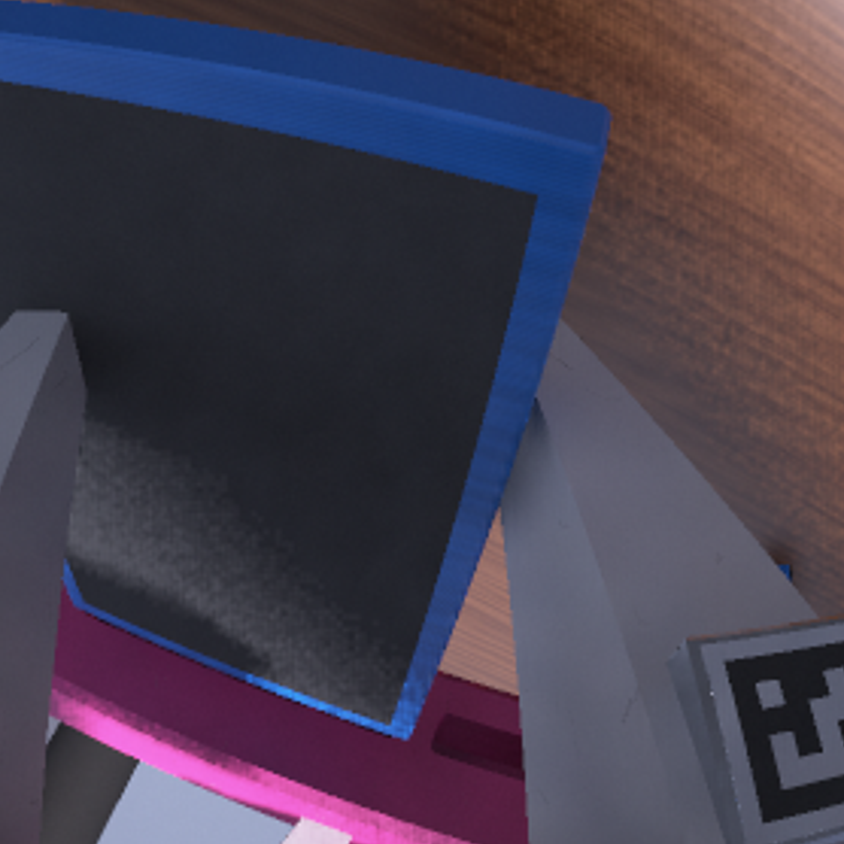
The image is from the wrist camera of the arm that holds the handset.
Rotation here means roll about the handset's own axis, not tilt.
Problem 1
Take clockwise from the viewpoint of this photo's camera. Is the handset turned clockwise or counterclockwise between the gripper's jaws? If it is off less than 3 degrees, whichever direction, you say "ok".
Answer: clockwise
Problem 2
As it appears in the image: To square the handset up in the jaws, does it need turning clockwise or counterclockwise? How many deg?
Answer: counterclockwise, 23 degrees
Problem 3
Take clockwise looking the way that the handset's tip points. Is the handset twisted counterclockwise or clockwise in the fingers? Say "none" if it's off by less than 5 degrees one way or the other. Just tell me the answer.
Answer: clockwise
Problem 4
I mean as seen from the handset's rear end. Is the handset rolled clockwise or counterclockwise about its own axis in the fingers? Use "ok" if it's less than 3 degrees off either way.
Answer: clockwise
